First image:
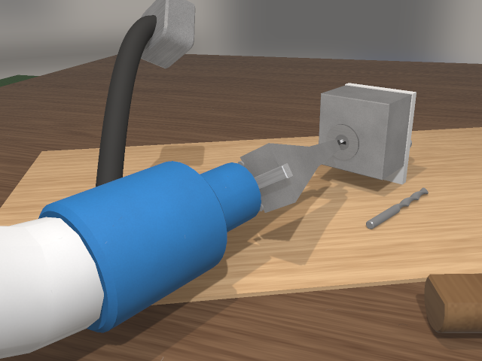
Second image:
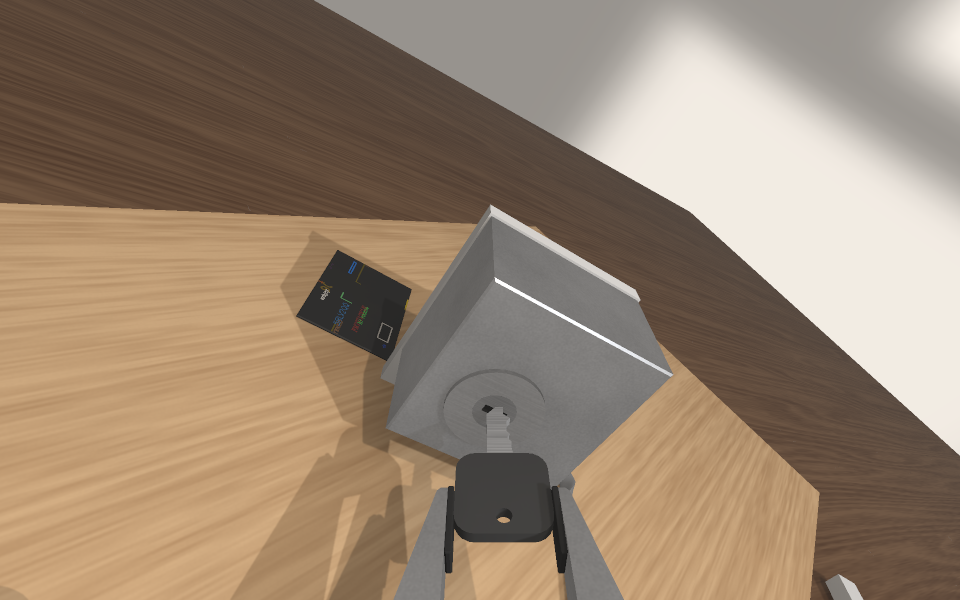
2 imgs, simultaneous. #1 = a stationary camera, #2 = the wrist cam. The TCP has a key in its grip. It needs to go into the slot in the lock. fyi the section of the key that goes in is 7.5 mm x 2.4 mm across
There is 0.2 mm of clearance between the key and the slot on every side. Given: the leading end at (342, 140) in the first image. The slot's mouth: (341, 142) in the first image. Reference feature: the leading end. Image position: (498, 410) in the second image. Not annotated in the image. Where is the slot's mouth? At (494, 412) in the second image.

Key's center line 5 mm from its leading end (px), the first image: (339, 142)
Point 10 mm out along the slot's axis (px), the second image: (495, 437)
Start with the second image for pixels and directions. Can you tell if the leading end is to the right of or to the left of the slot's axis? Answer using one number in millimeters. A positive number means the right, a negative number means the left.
1.4
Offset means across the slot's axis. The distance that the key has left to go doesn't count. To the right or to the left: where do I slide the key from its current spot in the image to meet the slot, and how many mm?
To the left, 1.4 mm
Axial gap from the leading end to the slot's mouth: 0.2 mm
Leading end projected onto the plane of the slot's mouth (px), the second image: (498, 409)
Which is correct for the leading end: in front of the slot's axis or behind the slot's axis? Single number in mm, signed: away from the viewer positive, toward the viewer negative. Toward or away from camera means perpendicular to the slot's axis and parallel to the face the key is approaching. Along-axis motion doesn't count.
-1.0
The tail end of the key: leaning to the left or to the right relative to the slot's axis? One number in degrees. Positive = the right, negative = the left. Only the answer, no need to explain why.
0
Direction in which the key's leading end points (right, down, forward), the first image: [0.66, -0.29, 0.69]
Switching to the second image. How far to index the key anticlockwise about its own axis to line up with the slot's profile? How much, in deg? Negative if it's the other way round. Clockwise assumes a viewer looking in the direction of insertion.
-32
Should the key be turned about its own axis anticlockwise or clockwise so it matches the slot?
Clockwise
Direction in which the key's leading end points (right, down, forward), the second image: [0.00, -0.52, 0.85]
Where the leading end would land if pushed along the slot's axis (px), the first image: (342, 140)
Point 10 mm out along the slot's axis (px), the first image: (335, 145)
